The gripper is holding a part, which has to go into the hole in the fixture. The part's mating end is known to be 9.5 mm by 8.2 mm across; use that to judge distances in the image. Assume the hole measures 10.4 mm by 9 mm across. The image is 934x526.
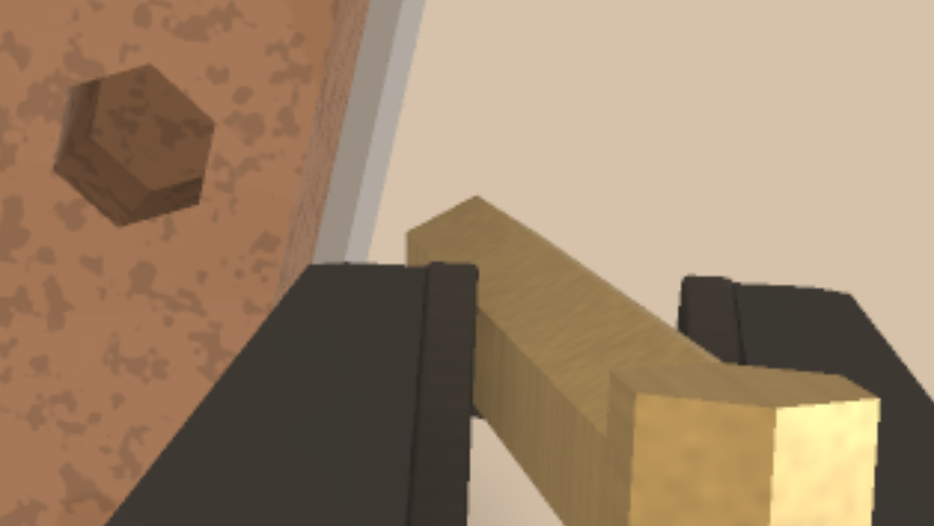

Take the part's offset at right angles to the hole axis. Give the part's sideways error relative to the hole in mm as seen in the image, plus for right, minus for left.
+20.5 mm
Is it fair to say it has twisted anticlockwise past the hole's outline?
Yes
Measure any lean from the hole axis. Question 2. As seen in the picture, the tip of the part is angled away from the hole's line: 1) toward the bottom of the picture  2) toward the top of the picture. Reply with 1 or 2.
1
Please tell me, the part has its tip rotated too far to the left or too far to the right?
Too far to the left.
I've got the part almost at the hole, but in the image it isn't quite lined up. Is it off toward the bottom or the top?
bottom
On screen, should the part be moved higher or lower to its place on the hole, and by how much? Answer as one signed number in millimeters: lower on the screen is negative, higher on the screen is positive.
+7.3 mm
